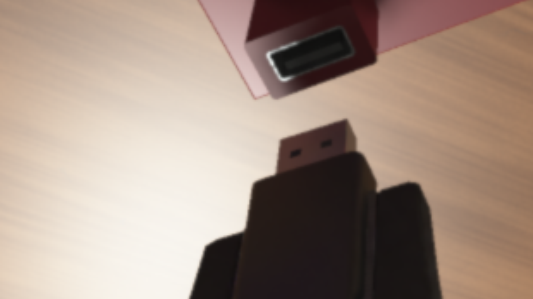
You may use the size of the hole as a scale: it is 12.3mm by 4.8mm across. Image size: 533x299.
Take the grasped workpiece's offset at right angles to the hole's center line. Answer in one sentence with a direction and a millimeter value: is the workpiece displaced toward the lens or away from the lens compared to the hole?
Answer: It is displaced 15 mm away from the lens.
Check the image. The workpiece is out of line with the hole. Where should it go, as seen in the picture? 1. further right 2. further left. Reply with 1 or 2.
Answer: 2
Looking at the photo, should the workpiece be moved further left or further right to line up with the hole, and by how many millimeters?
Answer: Further left, 3 mm
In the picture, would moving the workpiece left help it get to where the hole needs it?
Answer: Yes
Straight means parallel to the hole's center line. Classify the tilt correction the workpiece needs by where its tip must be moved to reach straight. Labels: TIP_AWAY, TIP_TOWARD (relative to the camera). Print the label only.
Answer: TIP_AWAY
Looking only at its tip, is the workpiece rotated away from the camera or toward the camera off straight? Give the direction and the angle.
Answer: Toward the camera, 2°
